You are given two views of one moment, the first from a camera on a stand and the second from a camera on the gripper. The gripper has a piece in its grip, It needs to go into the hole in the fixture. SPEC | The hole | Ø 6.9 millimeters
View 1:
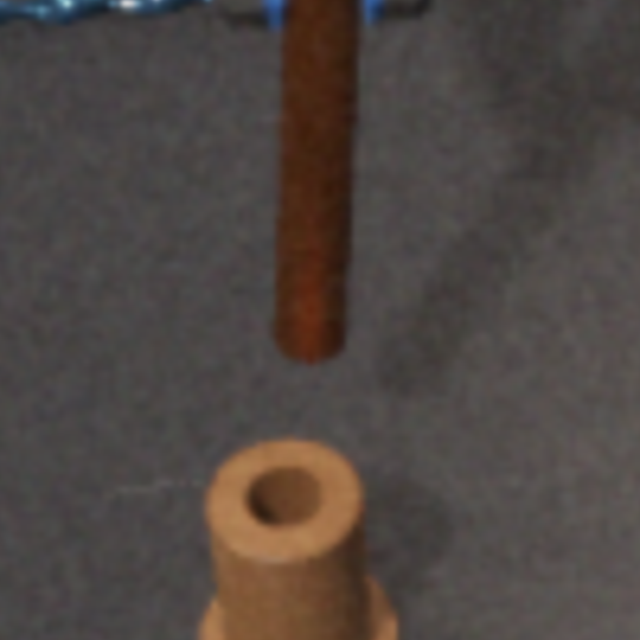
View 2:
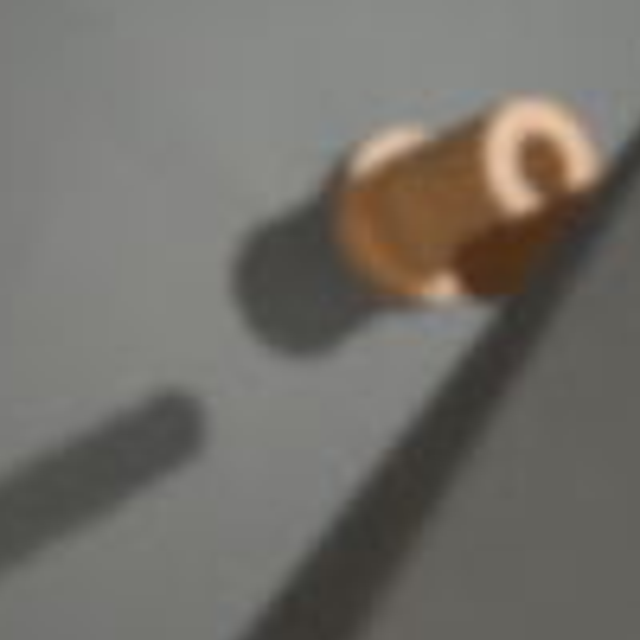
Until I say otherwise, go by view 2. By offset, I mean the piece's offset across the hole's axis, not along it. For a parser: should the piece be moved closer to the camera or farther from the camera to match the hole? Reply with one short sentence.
It should be moved farther from the camera.
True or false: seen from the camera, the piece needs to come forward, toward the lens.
False
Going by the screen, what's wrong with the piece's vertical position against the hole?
It's low
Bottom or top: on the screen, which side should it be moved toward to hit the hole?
top
